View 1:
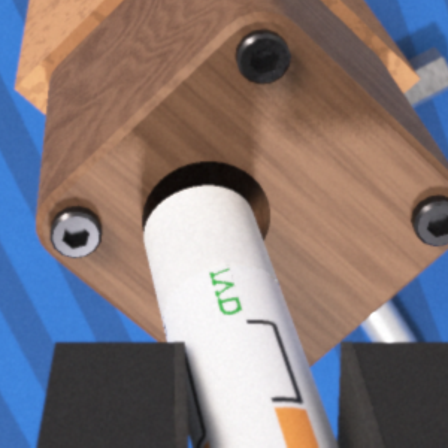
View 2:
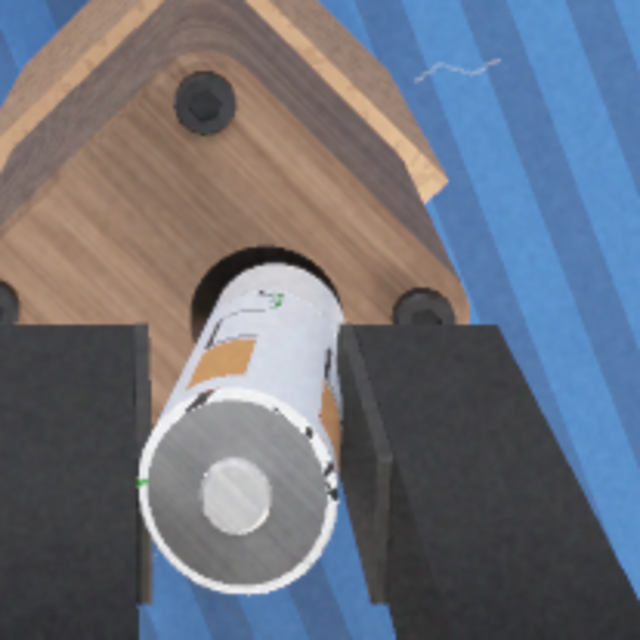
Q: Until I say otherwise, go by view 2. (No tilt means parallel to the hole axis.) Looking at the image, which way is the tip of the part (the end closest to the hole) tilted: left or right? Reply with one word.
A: right
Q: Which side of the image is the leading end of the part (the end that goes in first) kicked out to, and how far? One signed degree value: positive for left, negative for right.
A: -5°
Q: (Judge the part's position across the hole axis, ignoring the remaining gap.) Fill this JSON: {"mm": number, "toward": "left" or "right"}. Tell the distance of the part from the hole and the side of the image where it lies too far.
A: {"mm": 1.2, "toward": "right"}
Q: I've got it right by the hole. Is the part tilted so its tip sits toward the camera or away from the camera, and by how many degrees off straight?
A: Tip away from the camera, 12°
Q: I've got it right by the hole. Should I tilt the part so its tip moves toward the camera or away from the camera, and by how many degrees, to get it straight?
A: Tip toward the camera, 12°
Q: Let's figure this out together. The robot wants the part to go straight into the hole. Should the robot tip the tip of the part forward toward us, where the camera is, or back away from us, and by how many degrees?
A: Forward toward us, 12 degrees.
